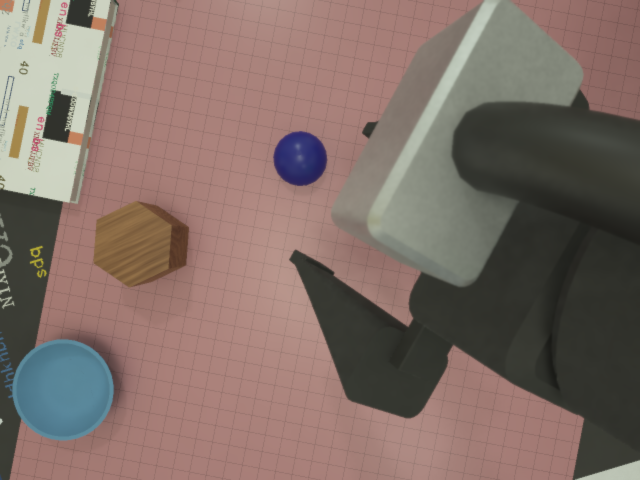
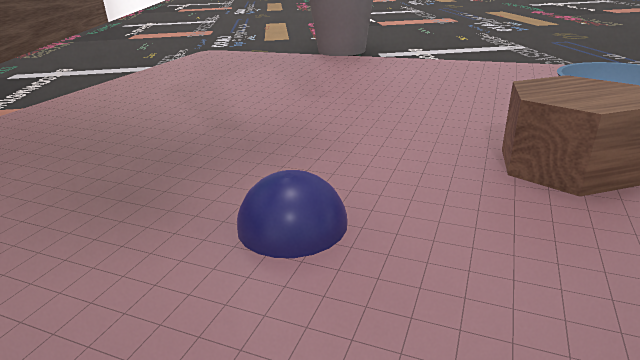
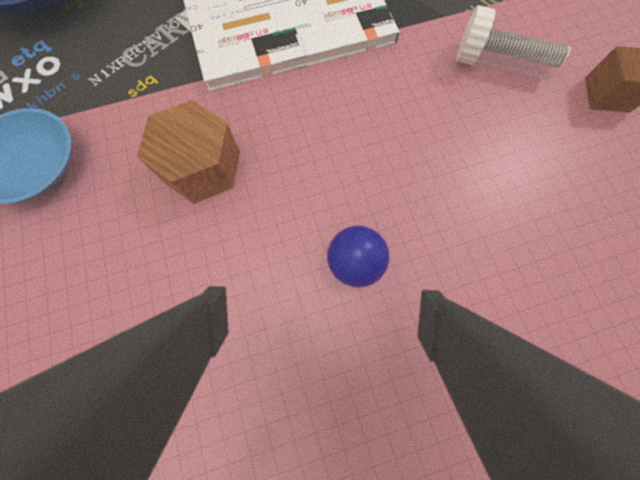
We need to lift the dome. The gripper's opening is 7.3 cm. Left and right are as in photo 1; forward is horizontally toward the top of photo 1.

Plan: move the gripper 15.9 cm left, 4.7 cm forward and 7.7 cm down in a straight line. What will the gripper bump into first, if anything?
The hexagonal block
